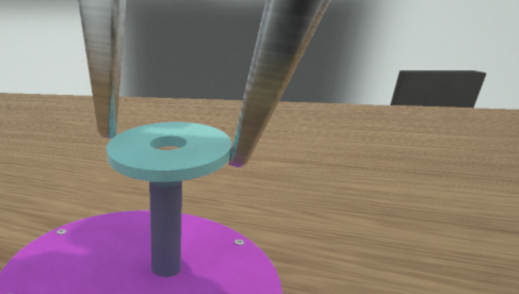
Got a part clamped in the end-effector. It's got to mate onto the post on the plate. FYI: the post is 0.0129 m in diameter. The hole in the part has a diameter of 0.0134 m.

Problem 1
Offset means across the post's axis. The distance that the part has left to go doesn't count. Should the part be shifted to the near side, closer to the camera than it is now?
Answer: No

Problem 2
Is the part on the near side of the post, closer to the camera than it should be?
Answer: Yes

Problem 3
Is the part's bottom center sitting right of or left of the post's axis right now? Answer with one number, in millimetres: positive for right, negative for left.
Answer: +1.1

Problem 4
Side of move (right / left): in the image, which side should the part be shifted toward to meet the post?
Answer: Left

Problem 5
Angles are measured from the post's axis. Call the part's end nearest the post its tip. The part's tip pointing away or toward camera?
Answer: away

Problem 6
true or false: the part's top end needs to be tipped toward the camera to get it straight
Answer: false

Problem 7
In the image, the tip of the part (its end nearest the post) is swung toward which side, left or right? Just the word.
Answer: right

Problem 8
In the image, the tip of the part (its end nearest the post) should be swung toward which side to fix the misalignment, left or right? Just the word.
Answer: left

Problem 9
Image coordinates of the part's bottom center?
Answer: x=168, y=153

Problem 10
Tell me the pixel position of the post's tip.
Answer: x=165, y=180

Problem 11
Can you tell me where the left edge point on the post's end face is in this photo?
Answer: x=149, y=180

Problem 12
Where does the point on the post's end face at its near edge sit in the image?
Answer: x=165, y=186

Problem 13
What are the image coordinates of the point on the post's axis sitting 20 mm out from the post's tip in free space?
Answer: x=165, y=128

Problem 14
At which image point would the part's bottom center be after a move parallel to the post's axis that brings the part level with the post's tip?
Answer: x=168, y=182

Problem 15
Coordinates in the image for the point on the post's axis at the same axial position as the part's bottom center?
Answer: x=165, y=151

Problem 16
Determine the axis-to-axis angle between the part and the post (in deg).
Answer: 8 deg
